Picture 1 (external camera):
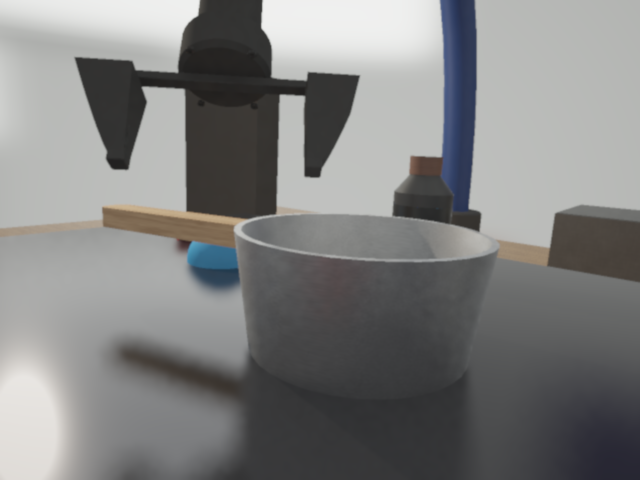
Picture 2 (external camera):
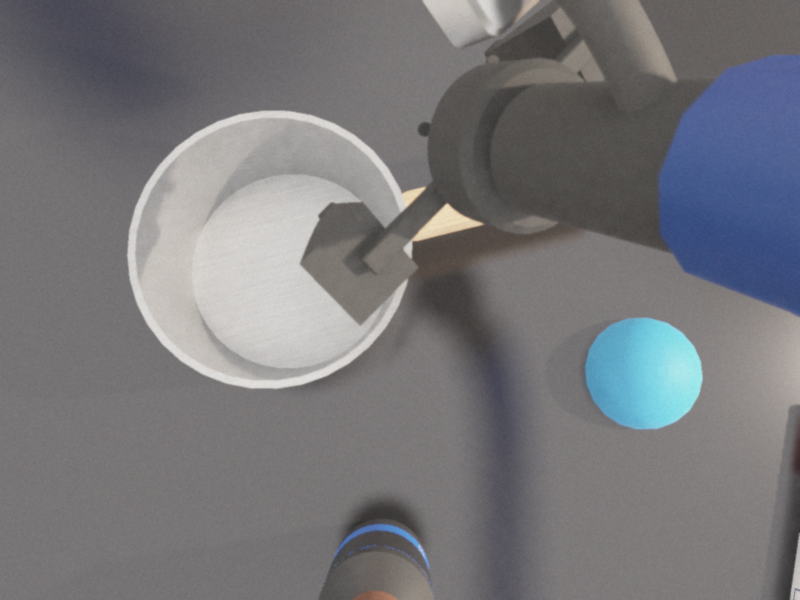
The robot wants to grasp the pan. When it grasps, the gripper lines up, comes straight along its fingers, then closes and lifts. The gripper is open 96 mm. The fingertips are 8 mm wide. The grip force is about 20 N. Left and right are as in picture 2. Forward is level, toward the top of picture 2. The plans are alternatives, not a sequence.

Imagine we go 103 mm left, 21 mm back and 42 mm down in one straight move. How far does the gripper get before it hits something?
About 82 mm

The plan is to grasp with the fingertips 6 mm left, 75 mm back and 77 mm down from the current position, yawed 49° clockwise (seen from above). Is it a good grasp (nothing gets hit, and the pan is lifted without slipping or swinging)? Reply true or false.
false

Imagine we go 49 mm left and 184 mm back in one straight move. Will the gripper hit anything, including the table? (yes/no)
no

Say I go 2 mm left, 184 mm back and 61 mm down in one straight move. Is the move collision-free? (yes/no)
no
